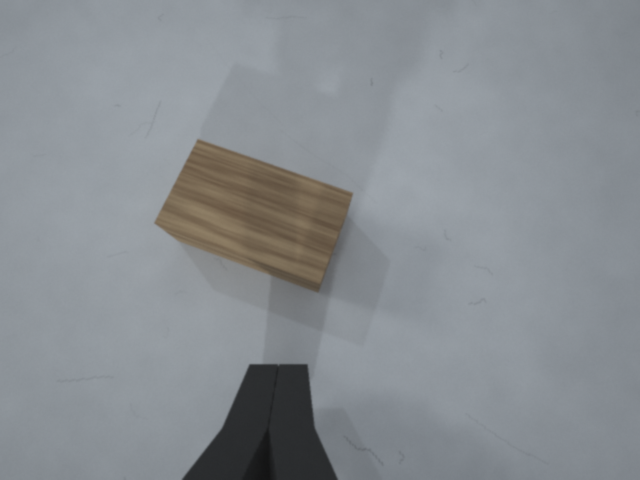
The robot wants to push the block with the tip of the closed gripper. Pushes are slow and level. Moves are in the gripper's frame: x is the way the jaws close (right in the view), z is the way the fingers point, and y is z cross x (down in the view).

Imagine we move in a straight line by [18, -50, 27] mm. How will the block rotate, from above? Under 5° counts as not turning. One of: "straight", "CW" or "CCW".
CCW
